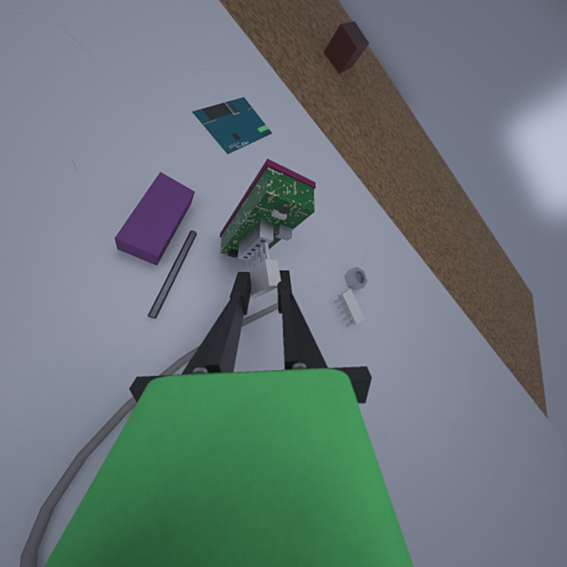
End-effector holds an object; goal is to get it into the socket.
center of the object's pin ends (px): (256, 252)
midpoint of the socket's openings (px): (253, 250)
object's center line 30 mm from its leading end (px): (261, 291)
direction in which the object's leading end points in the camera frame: [-0.16, -0.97, 0.20]
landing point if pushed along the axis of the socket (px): (256, 249)

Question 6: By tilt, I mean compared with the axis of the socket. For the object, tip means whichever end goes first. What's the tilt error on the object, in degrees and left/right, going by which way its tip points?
11° left

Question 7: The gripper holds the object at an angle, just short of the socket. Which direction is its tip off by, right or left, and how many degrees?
Left, 11 degrees

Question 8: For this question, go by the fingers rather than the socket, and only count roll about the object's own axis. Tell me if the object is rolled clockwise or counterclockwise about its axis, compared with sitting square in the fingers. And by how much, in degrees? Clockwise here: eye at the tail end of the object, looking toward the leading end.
clockwise, 30°

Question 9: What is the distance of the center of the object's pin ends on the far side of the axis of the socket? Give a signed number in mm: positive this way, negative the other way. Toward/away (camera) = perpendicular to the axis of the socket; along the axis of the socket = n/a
-1.6

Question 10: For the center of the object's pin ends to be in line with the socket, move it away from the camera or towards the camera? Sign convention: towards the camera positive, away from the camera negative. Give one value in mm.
-1.6

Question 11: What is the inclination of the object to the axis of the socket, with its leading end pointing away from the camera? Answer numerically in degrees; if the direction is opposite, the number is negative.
-4

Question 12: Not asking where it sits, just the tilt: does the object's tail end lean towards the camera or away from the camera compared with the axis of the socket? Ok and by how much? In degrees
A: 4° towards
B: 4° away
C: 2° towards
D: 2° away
B
